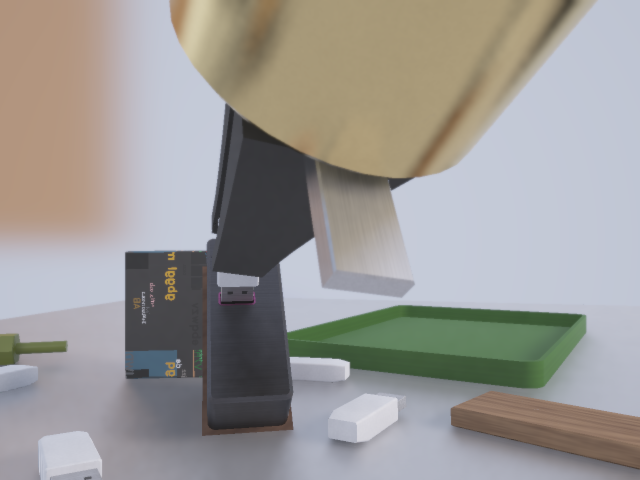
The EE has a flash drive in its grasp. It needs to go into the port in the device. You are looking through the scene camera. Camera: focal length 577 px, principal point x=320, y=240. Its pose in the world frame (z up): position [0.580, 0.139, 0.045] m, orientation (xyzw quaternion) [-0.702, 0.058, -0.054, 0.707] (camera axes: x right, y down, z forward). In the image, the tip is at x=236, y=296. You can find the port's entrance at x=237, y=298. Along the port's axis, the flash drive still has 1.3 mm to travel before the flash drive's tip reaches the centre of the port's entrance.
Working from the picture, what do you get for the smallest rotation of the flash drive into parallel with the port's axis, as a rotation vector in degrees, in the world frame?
[0, 0, 0]
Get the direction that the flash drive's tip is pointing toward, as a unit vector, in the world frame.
[-0.03, 0.76, -0.65]
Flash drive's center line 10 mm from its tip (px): x=237, y=280
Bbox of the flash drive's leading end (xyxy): [220, 291, 252, 301]
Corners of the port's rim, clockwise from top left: x=220, y=293, x=253, y=292, x=253, y=303, x=220, y=304
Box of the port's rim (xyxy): [220, 292, 253, 304]
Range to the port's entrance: 22.5 cm
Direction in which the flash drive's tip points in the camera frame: [-0.14, 0.66, 0.74]
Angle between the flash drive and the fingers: 15°
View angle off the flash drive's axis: 36°
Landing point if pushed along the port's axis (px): x=236, y=298
